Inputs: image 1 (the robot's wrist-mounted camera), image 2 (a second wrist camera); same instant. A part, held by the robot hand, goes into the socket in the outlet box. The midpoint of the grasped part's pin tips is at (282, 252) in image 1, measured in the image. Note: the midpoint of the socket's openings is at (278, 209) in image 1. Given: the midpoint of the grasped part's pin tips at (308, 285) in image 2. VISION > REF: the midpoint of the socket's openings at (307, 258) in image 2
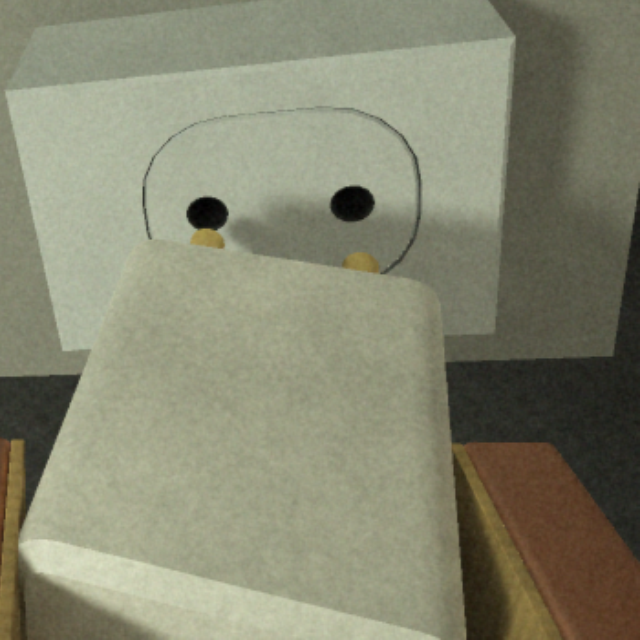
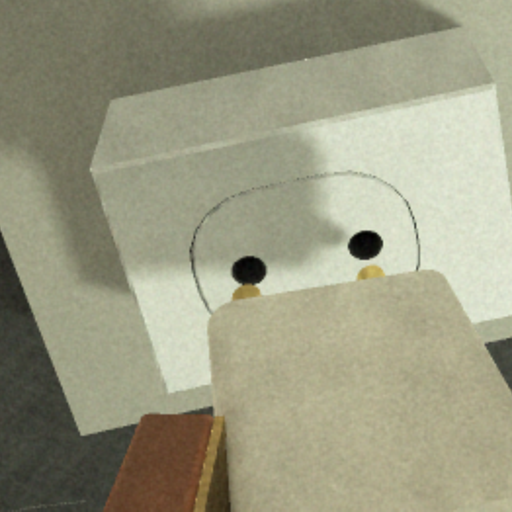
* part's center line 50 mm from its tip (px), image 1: (229, 593)
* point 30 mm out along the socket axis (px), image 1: (293, 354)
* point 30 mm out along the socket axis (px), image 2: (319, 389)
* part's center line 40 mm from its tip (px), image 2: (374, 479)
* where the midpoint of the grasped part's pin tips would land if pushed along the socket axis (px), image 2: (305, 252)
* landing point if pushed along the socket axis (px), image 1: (279, 216)
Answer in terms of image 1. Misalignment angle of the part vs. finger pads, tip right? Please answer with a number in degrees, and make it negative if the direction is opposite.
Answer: 16
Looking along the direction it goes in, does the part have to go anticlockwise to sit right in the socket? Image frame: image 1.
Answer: Yes
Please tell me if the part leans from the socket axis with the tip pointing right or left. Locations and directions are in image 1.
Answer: right
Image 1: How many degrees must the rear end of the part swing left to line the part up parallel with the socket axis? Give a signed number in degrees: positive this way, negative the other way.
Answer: -8
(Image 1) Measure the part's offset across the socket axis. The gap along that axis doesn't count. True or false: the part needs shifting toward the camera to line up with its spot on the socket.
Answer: True
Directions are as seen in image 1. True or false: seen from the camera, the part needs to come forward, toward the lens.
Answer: True
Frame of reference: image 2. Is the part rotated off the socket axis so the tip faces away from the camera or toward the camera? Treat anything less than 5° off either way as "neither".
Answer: neither
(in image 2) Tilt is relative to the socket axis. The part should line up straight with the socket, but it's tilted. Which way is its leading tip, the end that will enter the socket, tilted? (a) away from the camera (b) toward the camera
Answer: a
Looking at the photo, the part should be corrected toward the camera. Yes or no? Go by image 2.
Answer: No
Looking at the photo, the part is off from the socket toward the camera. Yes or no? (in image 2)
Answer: Yes
